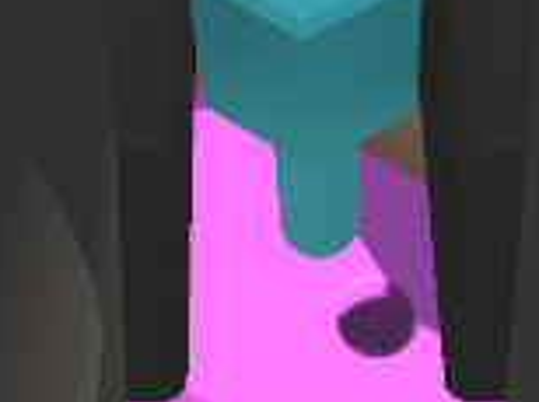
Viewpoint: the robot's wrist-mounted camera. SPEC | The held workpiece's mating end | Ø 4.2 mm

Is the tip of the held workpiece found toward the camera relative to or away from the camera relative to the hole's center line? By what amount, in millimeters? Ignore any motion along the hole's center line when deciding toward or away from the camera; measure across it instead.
away, 0.9 mm

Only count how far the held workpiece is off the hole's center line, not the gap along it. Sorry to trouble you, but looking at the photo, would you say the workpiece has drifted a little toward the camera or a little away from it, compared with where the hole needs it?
away

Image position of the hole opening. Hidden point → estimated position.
(375, 316)

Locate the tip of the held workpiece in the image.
(319, 221)

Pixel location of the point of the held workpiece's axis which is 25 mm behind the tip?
(311, 41)

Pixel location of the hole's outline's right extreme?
(414, 321)

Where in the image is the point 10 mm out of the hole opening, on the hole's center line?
(384, 263)

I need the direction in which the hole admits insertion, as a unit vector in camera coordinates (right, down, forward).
[0.00, 0.38, 0.93]

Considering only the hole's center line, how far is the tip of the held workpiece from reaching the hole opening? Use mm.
13.0 mm

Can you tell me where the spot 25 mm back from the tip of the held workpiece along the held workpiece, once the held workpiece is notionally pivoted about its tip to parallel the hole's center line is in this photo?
(334, 39)

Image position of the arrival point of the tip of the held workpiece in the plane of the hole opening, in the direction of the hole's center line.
(313, 293)

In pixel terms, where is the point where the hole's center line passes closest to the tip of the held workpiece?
(386, 245)
